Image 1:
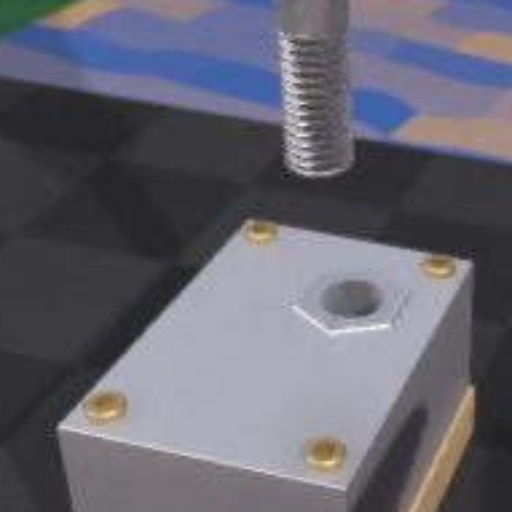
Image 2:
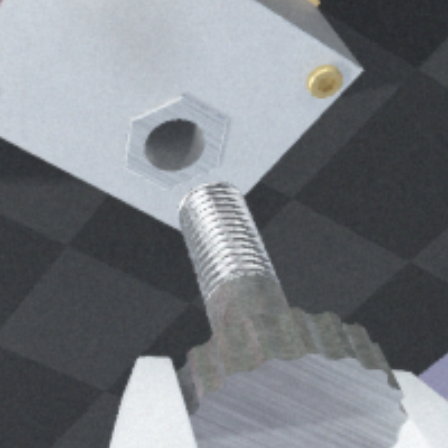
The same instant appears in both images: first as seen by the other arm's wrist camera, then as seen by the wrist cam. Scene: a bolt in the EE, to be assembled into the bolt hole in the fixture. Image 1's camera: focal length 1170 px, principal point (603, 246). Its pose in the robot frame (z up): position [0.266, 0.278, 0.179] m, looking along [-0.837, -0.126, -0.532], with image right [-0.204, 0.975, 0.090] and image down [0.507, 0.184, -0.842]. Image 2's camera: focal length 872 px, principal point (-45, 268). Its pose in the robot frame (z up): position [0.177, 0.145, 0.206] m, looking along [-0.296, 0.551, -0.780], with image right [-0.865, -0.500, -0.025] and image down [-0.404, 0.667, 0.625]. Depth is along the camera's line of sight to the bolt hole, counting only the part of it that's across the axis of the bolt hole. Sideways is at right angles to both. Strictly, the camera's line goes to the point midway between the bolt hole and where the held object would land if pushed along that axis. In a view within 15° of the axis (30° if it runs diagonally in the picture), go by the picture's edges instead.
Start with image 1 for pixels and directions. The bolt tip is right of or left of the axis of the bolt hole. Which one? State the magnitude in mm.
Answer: Left, 5.1 mm
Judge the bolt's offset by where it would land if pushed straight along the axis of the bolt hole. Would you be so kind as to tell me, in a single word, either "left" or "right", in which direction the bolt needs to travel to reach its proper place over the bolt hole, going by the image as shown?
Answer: right
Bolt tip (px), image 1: (319, 162)
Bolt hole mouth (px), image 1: (352, 298)
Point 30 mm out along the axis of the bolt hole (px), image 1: (348, 159)
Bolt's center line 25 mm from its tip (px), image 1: (313, 28)
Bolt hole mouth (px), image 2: (174, 145)
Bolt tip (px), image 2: (210, 207)
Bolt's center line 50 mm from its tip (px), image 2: (287, 422)
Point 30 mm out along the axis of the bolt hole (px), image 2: (203, 231)
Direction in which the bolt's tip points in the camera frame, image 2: [0.03, -0.63, 0.78]
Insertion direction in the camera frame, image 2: [0.03, -0.63, 0.78]
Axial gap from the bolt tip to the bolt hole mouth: 29.7 mm
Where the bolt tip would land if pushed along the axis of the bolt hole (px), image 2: (180, 124)
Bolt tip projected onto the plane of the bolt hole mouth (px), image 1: (325, 300)
